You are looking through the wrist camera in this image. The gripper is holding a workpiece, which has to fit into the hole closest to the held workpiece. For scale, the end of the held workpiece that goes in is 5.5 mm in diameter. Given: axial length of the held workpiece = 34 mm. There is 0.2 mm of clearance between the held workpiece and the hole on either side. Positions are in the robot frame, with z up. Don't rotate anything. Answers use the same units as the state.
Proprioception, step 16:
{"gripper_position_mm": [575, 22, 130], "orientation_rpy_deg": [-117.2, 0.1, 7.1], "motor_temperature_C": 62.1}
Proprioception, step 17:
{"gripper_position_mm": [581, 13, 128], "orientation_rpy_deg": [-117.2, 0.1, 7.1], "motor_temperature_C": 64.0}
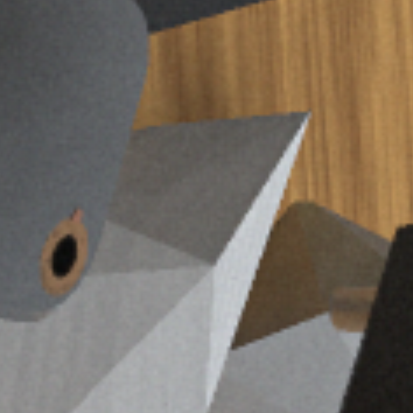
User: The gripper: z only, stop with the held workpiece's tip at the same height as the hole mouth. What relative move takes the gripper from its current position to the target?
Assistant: [0, 0, -43]
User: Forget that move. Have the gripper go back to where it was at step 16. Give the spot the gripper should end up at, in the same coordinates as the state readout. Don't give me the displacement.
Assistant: [575, 22, 130]
